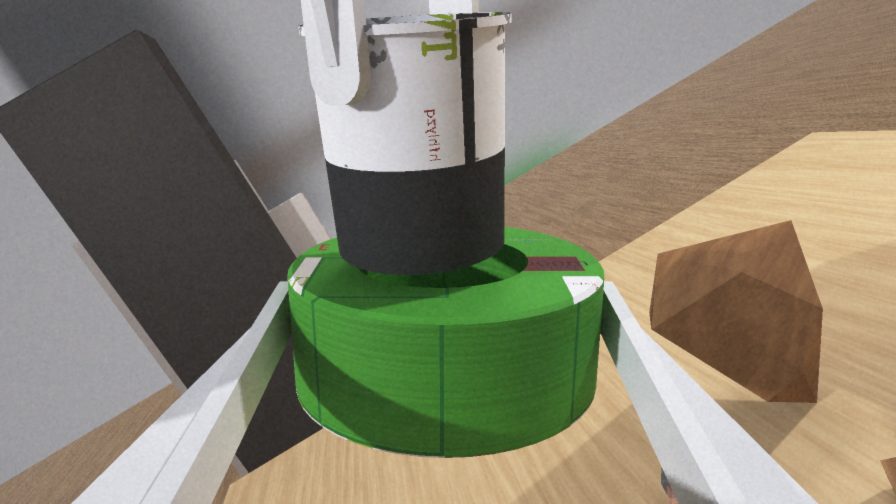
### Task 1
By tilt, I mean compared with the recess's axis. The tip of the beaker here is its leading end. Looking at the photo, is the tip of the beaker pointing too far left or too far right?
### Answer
It's pointing too far right.

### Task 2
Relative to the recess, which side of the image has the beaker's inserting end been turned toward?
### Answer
Right

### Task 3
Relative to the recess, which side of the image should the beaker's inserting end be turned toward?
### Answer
Left

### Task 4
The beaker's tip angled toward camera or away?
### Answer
away

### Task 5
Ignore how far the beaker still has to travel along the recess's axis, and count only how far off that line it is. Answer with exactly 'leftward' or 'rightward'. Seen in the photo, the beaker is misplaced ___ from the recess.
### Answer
leftward

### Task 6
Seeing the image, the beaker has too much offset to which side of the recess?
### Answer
The left

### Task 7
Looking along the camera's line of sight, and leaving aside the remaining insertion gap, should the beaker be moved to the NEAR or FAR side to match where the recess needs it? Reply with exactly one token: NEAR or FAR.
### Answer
FAR
